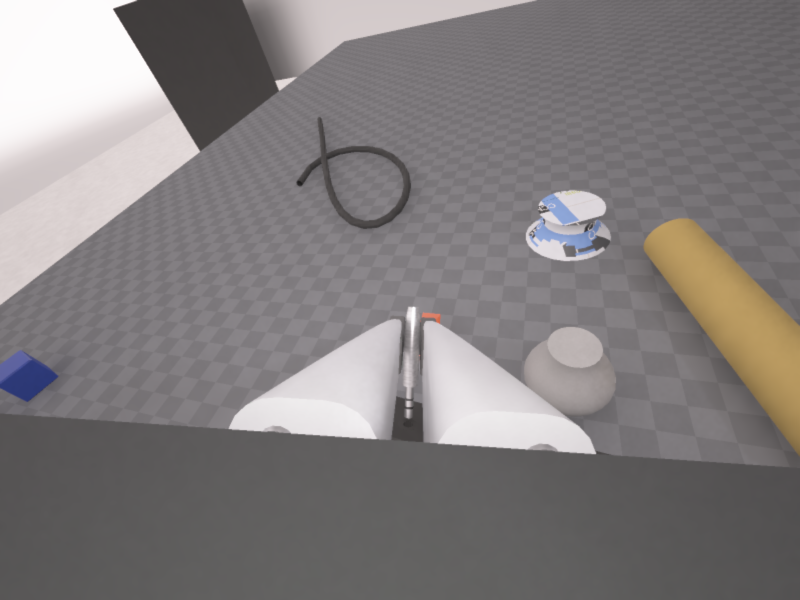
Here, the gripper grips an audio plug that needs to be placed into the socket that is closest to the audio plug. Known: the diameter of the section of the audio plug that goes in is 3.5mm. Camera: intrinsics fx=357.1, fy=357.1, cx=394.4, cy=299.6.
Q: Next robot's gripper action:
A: Swing the audio plug's tail end 10° to the near side, pivoting on its tip. Shift the audio plug 2.9 mm to the near side. Then guide it straight in.
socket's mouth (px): [407, 424]
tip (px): [408, 417]
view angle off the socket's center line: 56°
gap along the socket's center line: 1.3 mm
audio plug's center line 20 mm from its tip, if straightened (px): [410, 373]
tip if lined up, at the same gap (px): [407, 421]
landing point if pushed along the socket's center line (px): [408, 420]
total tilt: 10°
